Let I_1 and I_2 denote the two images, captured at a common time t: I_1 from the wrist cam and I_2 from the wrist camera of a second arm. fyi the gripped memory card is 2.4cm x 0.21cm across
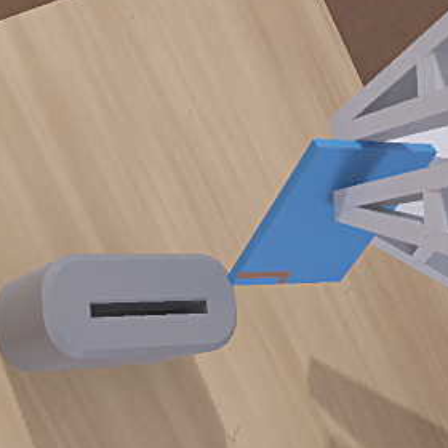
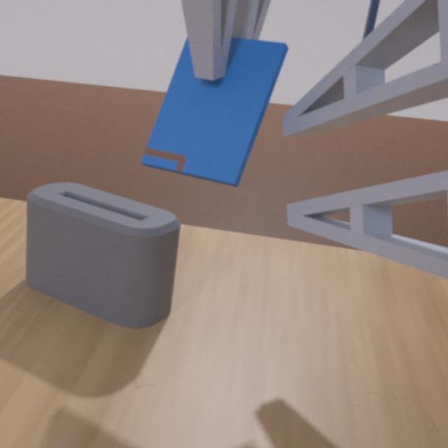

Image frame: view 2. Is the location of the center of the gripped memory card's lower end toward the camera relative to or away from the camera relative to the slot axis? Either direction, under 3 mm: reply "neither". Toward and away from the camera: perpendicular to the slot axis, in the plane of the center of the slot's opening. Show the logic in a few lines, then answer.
View 2: leading end at x=187, y=174, slot at x=101, y=205
View 1: leading end at x=284, y=280, slot at x=152, y=308
Let g be the gap along the axis, d the offset away from view 2's camera, and s the offset to the right in view 2
s ≈ 18.8 mm
In view 2 it looks 7.9 mm out along the axis: 0.95 g + 0.32 d - 0.02 s = 7.9
In view 1 it looks 2.2 mm across the axis (down is positive): -0.93 d - 0.36 s = 2.2
Solving: g = 12.0 mm, d = -9.6 mm
Answer: Toward

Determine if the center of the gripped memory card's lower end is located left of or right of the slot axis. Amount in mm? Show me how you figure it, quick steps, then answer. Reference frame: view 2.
Leading end at x=187, y=174, slot at x=101, y=205
Gap along the axis ≈ 11.9 mm
Pushed straight in, it lands at x=181, y=225
Its miss has a component of 80.8 px right
Scale that way ≈ 4.3 px/mm
Offset = 80.8 / 4.3 = 18.8 mm
Answer: Right, 18.8 mm

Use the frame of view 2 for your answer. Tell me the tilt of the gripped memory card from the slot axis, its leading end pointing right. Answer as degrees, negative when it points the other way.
-15

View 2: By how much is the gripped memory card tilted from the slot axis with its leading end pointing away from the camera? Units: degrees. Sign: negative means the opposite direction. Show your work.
If it were straight, the gripped memory card would be seen about 74° from end-on
It's seen about 102° from end-on
Its back end leans 102 - 74 = 28° away from the camera, so its leading end points toward the camera
Answer: -28

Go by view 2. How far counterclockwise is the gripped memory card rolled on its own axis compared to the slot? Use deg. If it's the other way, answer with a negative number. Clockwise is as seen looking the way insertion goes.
0
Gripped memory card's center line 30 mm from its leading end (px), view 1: x=371, y=154
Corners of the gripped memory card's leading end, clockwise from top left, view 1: x=226, y=277, x=334, y=274, x=339, y=282, x=230, y=286
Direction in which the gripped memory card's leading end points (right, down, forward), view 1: [-0.32, 0.62, 0.71]
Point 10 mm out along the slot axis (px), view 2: x=104, y=164
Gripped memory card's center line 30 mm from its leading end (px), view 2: x=233, y=48
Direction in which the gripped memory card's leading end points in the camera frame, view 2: [-0.35, 0.94, -0.03]
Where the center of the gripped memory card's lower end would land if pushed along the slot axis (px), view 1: x=245, y=291

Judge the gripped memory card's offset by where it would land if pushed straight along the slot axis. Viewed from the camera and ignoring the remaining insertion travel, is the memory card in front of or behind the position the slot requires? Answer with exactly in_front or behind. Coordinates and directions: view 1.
behind
